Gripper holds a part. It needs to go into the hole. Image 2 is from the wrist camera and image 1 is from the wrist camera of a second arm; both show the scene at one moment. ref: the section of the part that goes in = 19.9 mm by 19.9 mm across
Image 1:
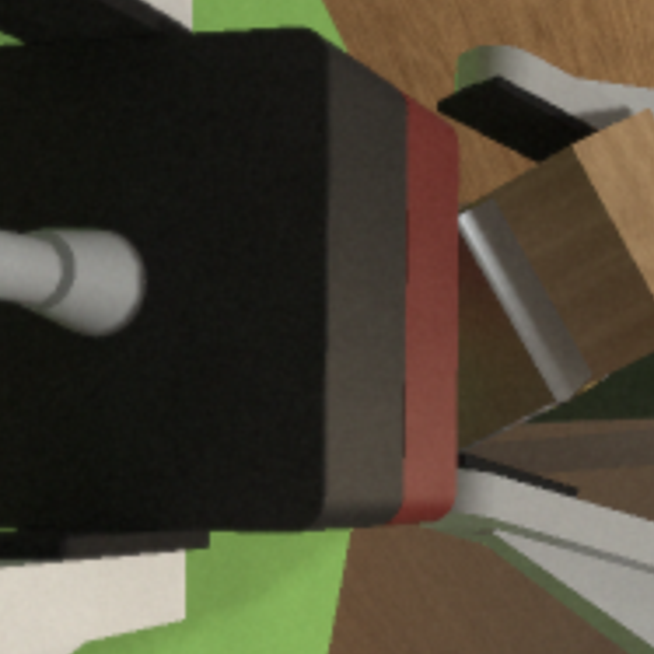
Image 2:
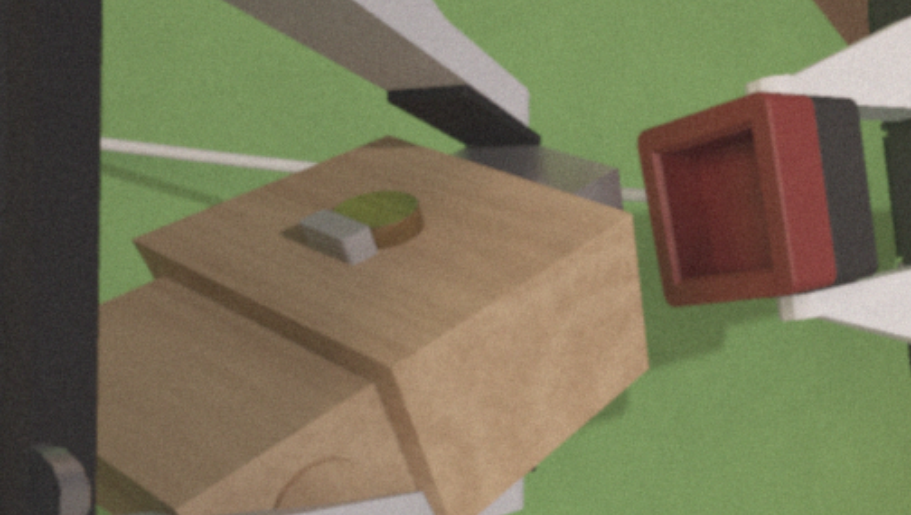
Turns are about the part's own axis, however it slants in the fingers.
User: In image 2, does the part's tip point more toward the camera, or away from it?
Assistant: Away
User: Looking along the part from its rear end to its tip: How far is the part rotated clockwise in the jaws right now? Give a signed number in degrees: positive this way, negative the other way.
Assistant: +24
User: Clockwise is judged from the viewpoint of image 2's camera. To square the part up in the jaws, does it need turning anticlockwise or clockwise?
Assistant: Anticlockwise
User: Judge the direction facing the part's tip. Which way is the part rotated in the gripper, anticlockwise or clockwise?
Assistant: Anticlockwise
